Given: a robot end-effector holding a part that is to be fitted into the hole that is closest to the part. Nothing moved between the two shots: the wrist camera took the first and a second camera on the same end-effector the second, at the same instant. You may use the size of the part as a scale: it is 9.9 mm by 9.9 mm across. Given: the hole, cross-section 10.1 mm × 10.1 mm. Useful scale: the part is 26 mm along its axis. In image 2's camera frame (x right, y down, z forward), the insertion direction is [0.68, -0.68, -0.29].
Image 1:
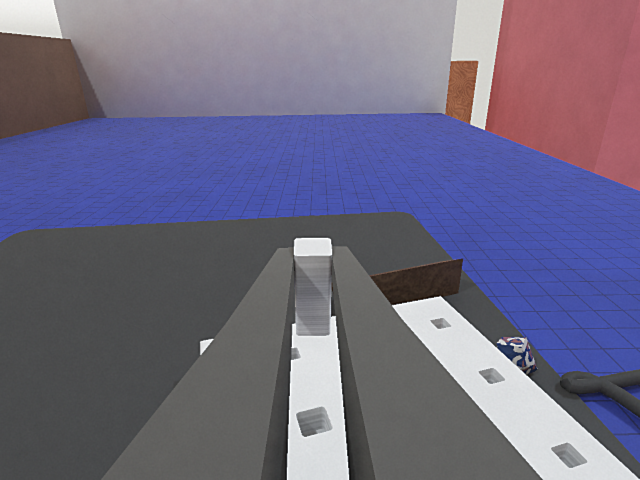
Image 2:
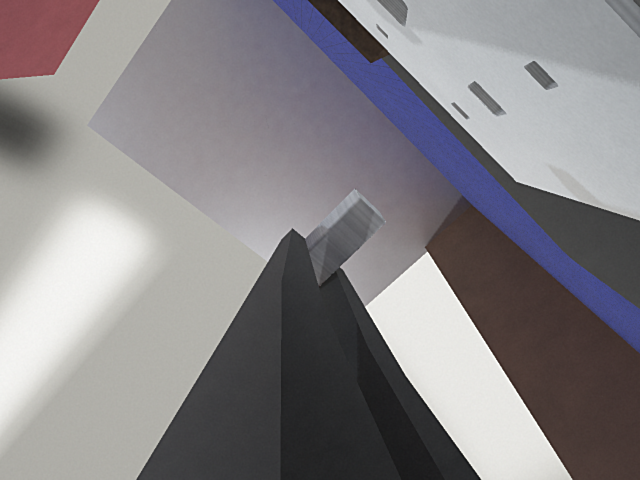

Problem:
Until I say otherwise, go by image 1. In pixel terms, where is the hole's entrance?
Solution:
[313, 420]
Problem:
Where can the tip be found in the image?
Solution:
[313, 324]
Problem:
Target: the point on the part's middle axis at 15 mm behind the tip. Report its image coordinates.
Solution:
[312, 282]
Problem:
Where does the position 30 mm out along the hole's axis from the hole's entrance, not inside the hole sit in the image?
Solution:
[311, 346]
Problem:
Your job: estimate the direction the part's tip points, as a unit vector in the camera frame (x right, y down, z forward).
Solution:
[-0.01, 0.89, 0.46]
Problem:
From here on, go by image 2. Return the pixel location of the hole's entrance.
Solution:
[485, 99]
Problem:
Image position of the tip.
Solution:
[370, 204]
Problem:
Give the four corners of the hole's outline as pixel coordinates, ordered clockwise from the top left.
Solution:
[466, 86], [475, 80], [507, 114], [495, 116]
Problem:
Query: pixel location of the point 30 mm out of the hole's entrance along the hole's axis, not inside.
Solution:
[390, 193]
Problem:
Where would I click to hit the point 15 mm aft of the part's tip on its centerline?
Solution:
[330, 244]
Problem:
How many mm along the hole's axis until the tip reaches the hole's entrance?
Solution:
36 mm
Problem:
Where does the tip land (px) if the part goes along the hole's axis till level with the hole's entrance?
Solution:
[479, 97]
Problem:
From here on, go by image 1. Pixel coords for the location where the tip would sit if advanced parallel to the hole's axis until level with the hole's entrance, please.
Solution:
[315, 414]
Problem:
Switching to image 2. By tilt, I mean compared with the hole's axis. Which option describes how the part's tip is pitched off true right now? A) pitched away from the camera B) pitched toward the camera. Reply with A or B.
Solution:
A
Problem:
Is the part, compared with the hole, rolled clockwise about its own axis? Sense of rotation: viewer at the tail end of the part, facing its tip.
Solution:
yes
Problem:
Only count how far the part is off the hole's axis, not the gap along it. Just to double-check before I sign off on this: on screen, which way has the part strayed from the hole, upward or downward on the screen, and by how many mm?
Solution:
Upward, 1 mm
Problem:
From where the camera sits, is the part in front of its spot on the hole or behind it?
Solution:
behind
